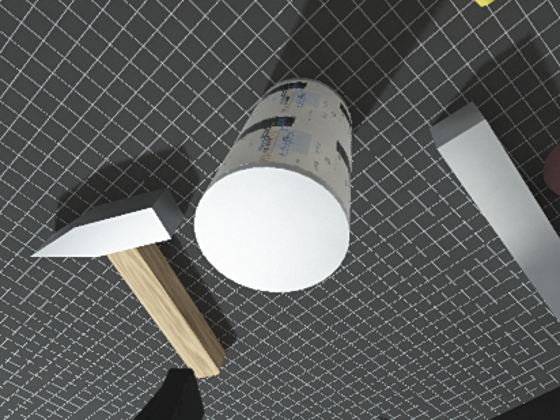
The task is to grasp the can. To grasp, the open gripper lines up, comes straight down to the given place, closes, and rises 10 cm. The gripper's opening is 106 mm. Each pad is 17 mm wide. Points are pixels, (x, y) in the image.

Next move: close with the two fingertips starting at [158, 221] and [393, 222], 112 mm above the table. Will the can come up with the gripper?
Yes
